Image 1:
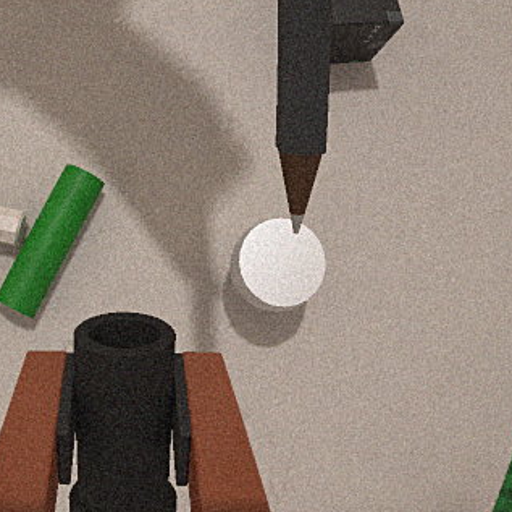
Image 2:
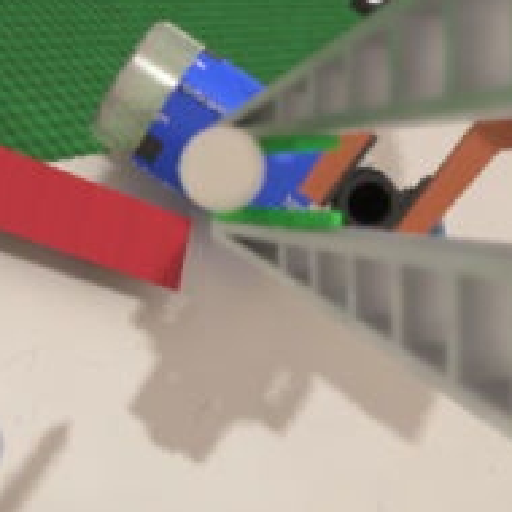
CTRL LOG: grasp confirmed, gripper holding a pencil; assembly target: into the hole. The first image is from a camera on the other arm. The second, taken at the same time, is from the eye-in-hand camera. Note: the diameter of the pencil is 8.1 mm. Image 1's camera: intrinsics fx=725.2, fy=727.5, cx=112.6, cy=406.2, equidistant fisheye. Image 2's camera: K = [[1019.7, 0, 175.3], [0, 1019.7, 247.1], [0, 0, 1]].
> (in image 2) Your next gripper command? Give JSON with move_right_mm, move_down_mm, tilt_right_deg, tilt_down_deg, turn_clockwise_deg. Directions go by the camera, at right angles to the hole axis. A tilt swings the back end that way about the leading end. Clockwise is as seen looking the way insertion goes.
{"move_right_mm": 31.5, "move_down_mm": 3.2, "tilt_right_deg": -5, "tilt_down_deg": 2, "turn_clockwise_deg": 0}
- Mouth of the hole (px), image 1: (124, 331)
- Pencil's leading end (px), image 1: (295, 232)
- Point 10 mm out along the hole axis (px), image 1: (124, 264)
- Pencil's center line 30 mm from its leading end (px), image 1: (304, 44)
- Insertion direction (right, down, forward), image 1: [0.00, 0.86, 0.51]
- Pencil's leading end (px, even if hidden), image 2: (230, 190)
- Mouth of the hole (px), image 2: (369, 203)
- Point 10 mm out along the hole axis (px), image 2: (371, 205)
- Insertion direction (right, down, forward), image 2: [0.14, -0.07, 0.99]
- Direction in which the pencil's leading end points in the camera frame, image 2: [0.06, -0.04, 1.00]
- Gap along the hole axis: 10.3 mm
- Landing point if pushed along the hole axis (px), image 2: (233, 189)
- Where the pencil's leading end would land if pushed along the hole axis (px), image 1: (290, 292)
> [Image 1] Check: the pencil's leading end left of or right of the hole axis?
Right
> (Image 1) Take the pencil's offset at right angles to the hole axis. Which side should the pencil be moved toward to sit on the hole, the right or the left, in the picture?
left
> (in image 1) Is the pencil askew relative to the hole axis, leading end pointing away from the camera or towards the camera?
Away
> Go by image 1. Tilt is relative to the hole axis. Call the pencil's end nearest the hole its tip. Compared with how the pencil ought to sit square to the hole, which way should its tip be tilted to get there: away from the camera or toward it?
Toward it
